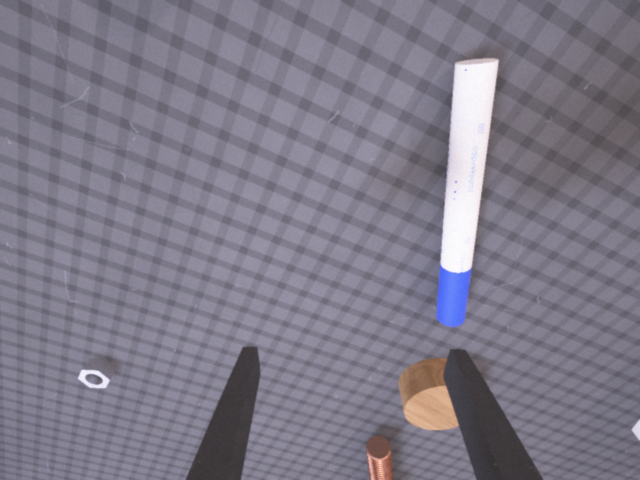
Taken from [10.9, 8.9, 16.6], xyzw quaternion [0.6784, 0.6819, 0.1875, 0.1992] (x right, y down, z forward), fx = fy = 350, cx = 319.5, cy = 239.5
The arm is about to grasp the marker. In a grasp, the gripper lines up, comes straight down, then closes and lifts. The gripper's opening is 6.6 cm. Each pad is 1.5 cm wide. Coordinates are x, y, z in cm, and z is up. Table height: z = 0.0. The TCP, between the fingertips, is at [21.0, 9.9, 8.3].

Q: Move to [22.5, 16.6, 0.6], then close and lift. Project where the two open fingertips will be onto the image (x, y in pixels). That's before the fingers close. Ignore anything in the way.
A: [402, 266] and [520, 267]

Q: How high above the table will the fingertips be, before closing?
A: 0.6 cm

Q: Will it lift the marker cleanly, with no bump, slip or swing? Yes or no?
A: Yes

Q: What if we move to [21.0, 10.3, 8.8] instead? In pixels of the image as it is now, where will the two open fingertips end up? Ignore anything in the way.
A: [267, 369] and [461, 371]

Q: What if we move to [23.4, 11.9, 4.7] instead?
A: [317, 330] and [456, 332]

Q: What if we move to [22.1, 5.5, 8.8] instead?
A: [136, 386] and [318, 388]

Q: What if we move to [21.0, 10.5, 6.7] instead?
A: [281, 323] and [449, 326]
